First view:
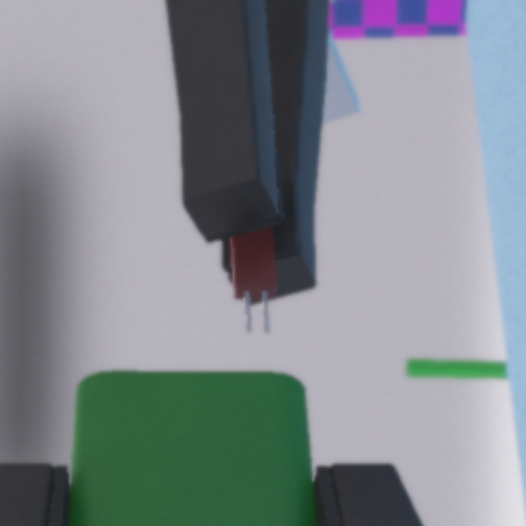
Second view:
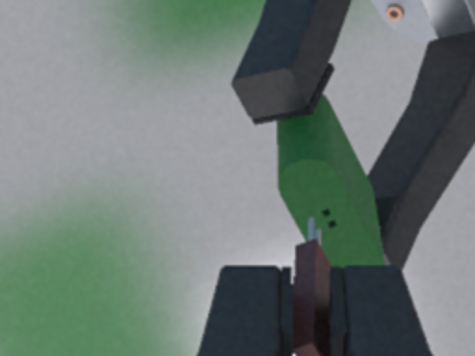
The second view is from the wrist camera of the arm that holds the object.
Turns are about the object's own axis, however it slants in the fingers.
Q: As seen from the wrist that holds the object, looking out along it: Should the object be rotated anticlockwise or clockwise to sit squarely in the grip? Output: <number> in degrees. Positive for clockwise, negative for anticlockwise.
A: +25
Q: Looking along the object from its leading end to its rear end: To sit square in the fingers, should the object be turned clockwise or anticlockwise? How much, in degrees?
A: 25° anticlockwise
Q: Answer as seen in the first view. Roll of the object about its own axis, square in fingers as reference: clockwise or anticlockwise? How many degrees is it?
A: 25° clockwise
